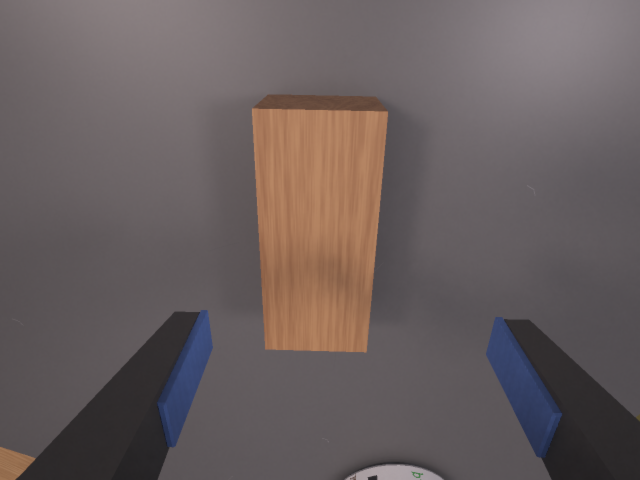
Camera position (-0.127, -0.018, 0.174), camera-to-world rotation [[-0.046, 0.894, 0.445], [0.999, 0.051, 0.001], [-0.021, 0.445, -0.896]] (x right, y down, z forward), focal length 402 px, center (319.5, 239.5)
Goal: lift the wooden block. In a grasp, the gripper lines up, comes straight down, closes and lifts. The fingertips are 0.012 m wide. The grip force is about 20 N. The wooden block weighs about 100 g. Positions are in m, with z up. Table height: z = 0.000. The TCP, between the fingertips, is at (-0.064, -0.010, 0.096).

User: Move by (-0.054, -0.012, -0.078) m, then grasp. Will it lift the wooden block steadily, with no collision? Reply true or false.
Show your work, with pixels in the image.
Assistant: Open fingertips: (222, 66) and (412, 69)
Their height above the table: 0.018 m
Way in: clear.
Between the pads: nothing. They close 0.005 m to the side of it.
Answer: false
